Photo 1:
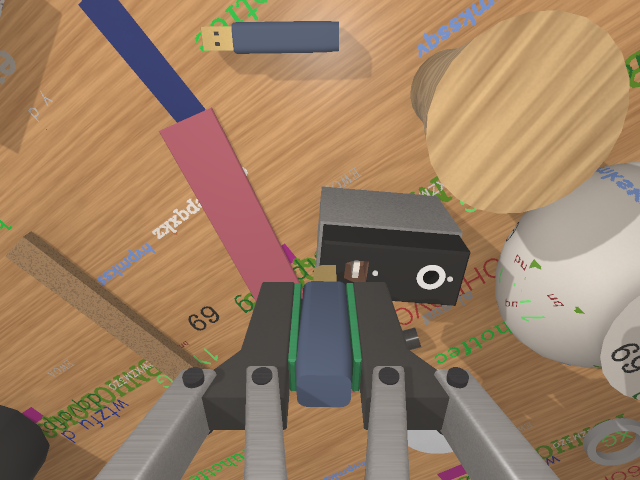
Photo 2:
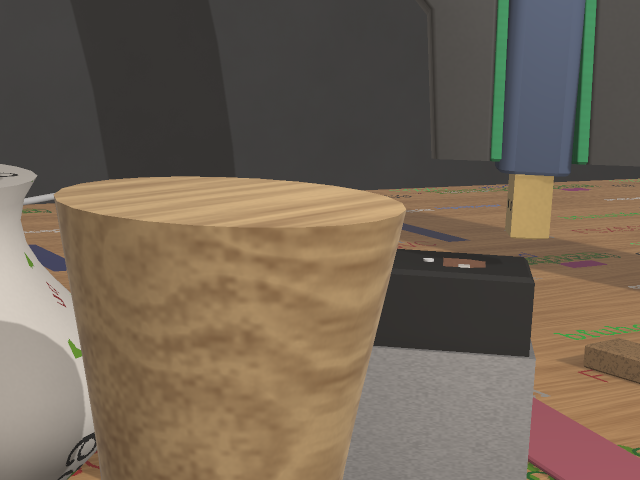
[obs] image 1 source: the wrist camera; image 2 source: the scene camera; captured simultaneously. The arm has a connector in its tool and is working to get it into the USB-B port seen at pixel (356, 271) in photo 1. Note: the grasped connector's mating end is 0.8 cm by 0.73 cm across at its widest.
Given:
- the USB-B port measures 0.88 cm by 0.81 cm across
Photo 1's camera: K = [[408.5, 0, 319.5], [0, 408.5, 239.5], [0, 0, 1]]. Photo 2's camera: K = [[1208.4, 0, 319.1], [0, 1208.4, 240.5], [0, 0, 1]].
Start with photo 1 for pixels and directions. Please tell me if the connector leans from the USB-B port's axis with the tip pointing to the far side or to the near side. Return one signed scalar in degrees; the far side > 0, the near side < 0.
0
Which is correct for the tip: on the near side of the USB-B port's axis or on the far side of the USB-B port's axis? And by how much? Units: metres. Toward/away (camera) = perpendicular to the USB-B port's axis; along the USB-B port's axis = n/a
near side, 0.0032 m
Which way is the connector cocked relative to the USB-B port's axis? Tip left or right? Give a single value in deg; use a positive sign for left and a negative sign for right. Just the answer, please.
0
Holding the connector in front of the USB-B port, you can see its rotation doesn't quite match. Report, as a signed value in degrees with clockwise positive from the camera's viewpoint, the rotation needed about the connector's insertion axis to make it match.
+5 degrees
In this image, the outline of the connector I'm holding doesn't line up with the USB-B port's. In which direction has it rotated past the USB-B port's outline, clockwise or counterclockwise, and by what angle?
Counterclockwise, 5°.
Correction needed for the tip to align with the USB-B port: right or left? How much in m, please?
right, 0.0109 m
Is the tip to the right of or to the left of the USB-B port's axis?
left
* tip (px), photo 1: [324, 274]
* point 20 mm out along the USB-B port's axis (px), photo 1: [360, 304]
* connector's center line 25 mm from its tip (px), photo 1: [324, 320]
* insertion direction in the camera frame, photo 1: [0.01, -0.44, 0.90]
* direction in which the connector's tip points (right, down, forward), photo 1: [0.02, -0.44, 0.90]
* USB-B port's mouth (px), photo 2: [464, 263]
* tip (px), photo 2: [526, 235]
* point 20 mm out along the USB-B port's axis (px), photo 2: [471, 158]
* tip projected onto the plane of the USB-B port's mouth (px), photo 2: [524, 268]
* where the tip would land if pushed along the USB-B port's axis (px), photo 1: [324, 265]
